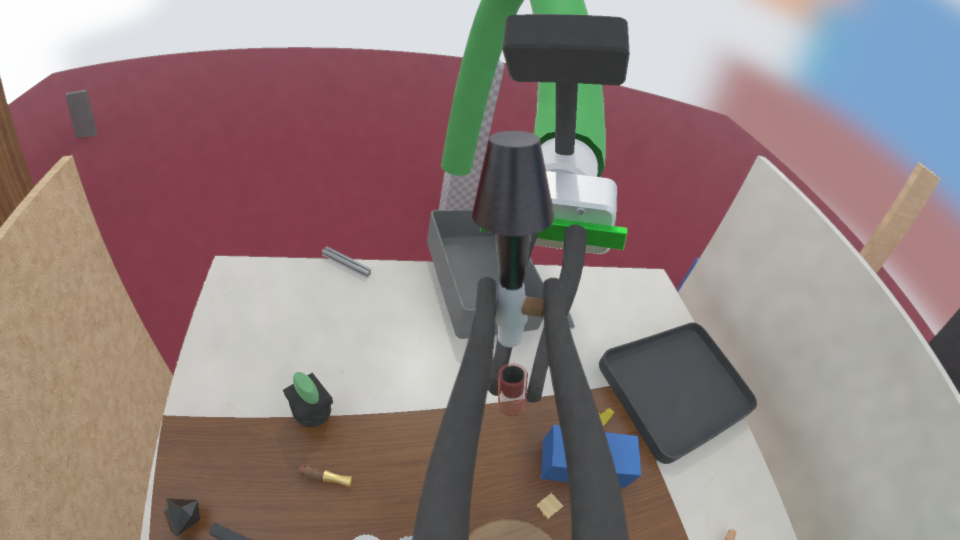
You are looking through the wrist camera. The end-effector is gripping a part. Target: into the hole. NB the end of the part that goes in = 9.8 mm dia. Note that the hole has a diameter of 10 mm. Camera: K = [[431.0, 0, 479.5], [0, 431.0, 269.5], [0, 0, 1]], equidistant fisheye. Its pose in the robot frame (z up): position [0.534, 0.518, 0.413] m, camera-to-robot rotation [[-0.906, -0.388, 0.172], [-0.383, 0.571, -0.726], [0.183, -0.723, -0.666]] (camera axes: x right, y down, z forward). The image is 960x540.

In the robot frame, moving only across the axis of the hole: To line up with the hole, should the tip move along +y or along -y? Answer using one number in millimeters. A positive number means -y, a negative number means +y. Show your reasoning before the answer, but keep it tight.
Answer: Move right ≈ 1.4 mm, along [-0.92, -0.32, 0.22]
Move to the far side ≈ 0.0 mm, along [0.31, -0.95, -0.08]
y: 1.4 × -0.32 + 0.0 × -0.95 = -0.4 mm
Final answer: 0.4
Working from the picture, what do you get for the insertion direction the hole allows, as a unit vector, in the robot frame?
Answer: [-0.24, 0.00, -0.97]
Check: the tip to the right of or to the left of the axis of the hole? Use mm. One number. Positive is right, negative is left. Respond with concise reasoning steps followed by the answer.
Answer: Tip at (510, 338), hole at (512, 374)
Gap along the axis ≈ 22.4 mm
Pushed straight in, it lands at (509, 374)
Its miss has a component of 3.4 px left
Scale that way ≈ 2.33 px/mm
Offset = 3.4 / 2.33 = 1.5 mm
Final answer: -1.5
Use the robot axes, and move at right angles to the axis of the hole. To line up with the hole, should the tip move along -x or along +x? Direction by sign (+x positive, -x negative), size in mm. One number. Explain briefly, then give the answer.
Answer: Move right ≈ 1.4 mm, along [-0.92, -0.32, 0.22]
Move to the far side ≈ 0.0 mm, along [0.31, -0.95, -0.08]
x: 1.4 × -0.92 + 0.0 × 0.31 = -1.3 mm
Final answer: -1.3
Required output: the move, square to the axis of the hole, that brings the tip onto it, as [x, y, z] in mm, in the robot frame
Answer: [-1.3, -0.5, 0.3]
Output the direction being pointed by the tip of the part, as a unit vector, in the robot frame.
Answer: [-0.23, 0.02, -0.97]
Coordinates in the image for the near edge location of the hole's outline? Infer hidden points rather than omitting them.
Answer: (512, 383)
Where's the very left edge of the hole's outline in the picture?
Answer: (501, 374)
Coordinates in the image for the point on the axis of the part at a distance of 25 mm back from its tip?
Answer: (511, 289)
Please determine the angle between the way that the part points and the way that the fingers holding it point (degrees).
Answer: 92°
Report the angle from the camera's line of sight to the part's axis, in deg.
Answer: 45°
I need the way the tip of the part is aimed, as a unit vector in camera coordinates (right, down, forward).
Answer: [0.02, 0.81, 0.59]
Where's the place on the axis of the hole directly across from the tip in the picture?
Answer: (513, 338)
